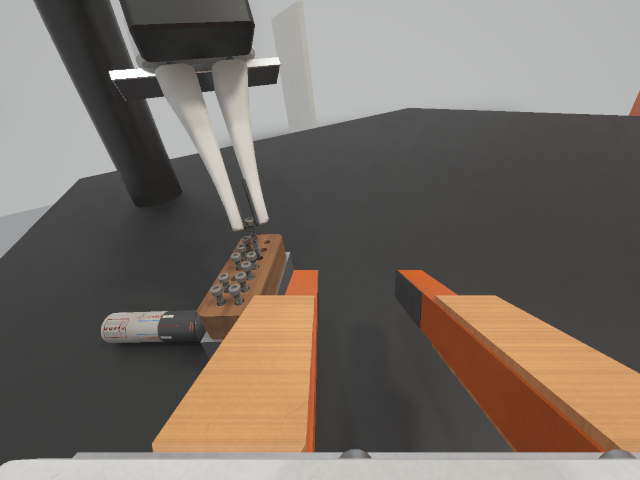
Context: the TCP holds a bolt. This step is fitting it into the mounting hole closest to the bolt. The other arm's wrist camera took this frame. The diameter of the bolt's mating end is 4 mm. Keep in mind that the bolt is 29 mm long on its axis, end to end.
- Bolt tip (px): [258, 256]
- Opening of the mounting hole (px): [259, 258]
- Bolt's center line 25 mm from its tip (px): [250, 224]
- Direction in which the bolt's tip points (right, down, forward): [0.10, 0.85, 0.51]
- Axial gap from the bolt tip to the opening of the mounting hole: 1.4 mm
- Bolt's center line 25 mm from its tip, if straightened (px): [249, 224]
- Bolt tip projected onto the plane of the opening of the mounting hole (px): [259, 257]
